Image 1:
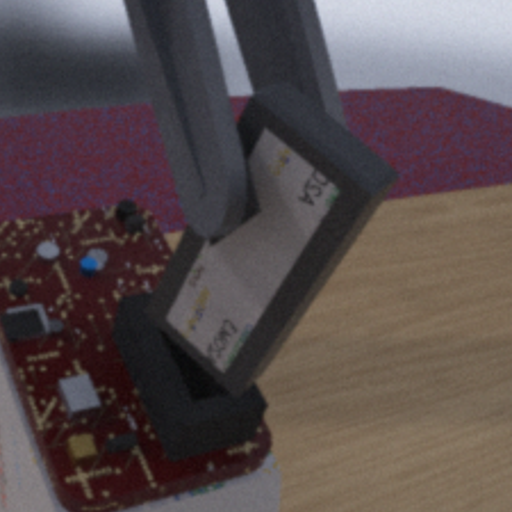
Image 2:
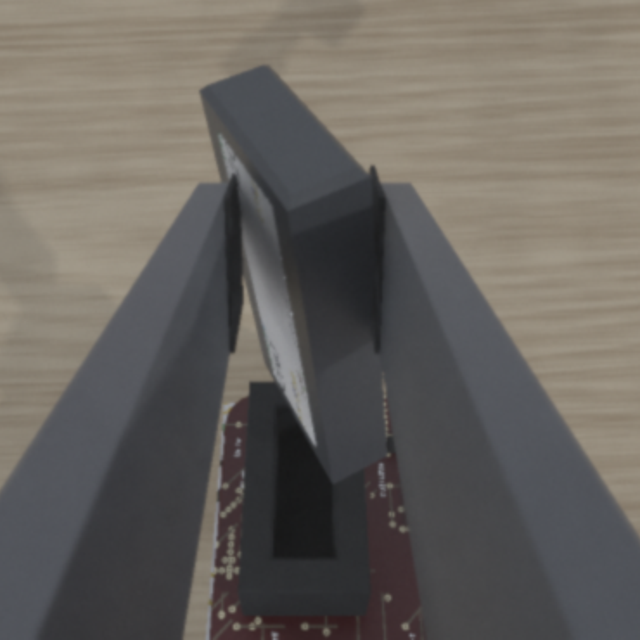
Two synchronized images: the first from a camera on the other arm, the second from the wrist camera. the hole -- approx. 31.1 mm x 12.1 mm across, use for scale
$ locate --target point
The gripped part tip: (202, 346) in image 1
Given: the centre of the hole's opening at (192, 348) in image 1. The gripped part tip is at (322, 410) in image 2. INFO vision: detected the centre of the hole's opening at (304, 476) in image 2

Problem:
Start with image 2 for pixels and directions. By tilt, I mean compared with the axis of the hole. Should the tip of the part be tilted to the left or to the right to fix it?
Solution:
The tip should be tilted to the left.
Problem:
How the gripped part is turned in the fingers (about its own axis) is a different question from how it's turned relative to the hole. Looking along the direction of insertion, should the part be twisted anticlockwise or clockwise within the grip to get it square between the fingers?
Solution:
clockwise
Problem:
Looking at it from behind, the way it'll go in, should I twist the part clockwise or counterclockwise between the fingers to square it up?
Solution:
clockwise
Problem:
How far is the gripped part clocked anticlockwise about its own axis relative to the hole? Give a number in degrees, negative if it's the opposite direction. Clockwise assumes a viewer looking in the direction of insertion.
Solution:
27
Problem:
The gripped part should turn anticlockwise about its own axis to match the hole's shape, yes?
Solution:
No
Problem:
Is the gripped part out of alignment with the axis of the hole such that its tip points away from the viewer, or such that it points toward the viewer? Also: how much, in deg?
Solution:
Toward, 5 deg
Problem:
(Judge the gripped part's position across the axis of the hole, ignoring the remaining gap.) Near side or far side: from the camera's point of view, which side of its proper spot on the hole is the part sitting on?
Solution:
Far side
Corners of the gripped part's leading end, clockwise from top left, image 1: (149, 317), (172, 300), (254, 376), (233, 395)
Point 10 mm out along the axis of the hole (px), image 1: (200, 323)
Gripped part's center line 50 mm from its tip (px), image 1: (285, 205)
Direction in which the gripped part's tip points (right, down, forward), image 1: [-0.39, 0.59, 0.71]
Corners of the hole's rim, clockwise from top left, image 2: (276, 406), (332, 406), (336, 556), (272, 556)
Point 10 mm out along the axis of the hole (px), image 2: (304, 455)
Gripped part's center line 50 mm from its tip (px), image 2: (294, 232)
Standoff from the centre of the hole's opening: 12.0 mm
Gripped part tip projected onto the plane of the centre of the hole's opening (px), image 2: (321, 437)
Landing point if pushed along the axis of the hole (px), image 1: (192, 376)
